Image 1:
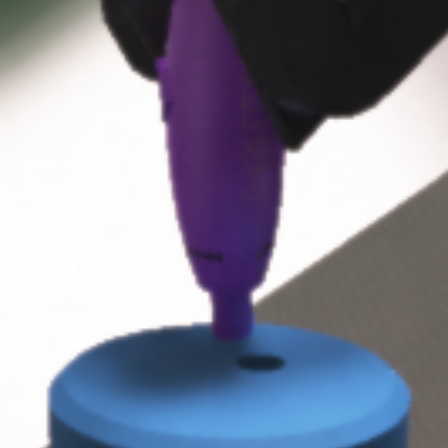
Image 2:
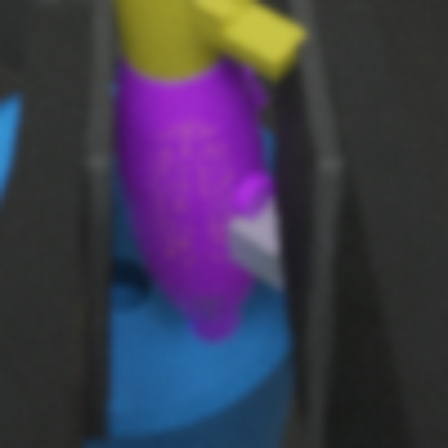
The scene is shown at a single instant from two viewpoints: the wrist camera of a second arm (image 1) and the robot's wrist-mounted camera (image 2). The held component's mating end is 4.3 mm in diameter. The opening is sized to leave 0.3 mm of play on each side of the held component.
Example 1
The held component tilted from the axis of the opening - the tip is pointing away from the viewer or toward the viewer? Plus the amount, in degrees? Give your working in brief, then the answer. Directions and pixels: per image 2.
If it were straight, the held component would be seen about 23° from end-on
It's seen about 33° from end-on
Its rear end leans 33 - 23 = 10° away from the viewer, so its tip points toward the viewer
So: 10 degrees toward

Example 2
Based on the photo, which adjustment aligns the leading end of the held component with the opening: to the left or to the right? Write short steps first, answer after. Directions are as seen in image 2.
Tip at x=213, y=321, opening at x=121, y=285
Gap along the axis ≈ 0.6 mm
Pushed straight in, it lands at x=213, y=323
Its miss has a component of 93.6 px to the right
Scale that way ≈ 11.97 px/mm
Offset = 93.6 / 11.97 = 7.8 mm
So: Left

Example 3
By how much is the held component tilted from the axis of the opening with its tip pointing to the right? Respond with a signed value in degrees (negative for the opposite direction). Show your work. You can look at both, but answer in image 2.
Tip at x=213, y=321
30 mm back along its center line: x=182, y=94
If it were straight, that would be at x=231, y=153
The difference has a component of 52.5 px to the left
At about 14.08 px/mm, that's 52.5 / 14.08 = 3.7 mm
Its rear end leans asin(3.7 / 30) = 7° that way, so its tip points to the right
So: 7

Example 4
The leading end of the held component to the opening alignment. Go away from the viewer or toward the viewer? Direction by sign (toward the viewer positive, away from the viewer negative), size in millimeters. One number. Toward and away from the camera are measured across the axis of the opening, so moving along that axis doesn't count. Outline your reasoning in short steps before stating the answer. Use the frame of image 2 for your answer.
Image 2: tip at x=213, y=321, opening at x=121, y=285
Image 1: tip at x=232, y=330, opening at x=260, y=362
Let g be the gap along the axis, d the offset away from image 2's camera, and s the offset to the right in image 2
s ≈ 7.8 mm
In image 2 it looks -2.9 mm out along the axis: 0.4 g + 0.91 d - 0.05 s = -2.9
In image 1 it looks 3.2 mm out along the axis: 0.94 g - 0.22 d + 0.25 s = 3.2
Solving: g = 0.6 mm, d = -3.0 mm
So: -3.0

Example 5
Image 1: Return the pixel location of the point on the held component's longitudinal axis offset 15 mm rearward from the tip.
x=227, y=192

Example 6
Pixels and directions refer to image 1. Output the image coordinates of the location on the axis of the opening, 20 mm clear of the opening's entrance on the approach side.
x=265, y=153

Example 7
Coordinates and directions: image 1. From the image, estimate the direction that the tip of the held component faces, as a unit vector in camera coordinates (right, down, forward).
[0.05, 0.83, 0.56]

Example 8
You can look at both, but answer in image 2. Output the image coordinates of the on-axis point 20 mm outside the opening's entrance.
x=122, y=177

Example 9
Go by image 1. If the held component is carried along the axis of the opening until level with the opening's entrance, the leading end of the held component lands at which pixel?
x=232, y=335

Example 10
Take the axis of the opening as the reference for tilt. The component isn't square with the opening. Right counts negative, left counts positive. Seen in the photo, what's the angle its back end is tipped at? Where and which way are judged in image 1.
2°
